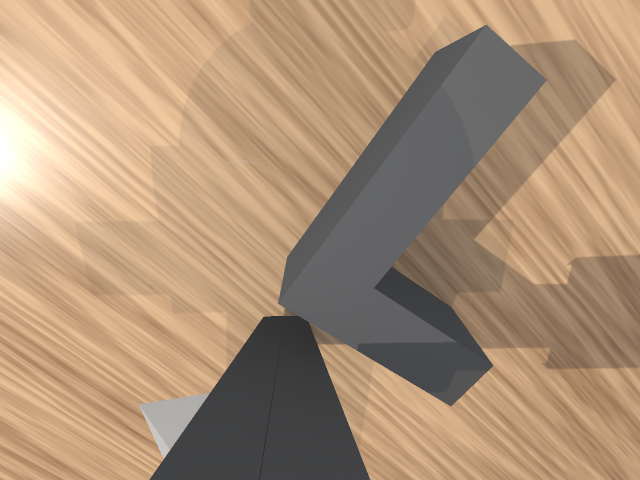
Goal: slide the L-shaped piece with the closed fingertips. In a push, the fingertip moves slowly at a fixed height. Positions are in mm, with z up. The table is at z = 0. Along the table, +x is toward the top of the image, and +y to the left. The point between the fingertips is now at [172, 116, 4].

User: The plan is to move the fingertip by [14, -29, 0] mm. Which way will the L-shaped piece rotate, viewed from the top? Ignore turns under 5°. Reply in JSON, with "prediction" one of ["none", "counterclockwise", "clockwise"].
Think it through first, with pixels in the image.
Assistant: The push goes from [286, 333] to [374, 295].
In the image, it goes mostly right.
The center of mass is at [391, 240]. Projected to the push's height, it's at [384, 228].
The push's line passes below the center of mass.
Pushing right, below the center of mass, turns it counterclockwise.
Answer: {"prediction": "counterclockwise"}

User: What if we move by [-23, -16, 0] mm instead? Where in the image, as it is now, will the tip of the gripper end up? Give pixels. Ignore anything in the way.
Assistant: [333, 387]

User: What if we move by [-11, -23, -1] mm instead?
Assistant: [353, 357]

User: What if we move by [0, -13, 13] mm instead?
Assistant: [326, 357]

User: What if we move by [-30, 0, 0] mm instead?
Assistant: [288, 404]

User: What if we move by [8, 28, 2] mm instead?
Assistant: [198, 316]
